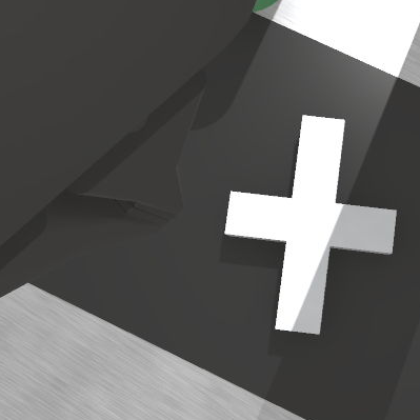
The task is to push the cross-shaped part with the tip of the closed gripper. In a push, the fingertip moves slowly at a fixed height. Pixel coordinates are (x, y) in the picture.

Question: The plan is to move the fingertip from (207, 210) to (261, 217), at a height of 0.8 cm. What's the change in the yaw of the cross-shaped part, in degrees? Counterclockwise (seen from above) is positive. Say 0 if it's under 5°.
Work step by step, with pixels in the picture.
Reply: In the picture, it goes mostly right.
The center of mass is at (311, 223).
The push's line passes through the center of mass.
Pushing right, through the center of mass, slides it with almost no turn.
Answer: 0
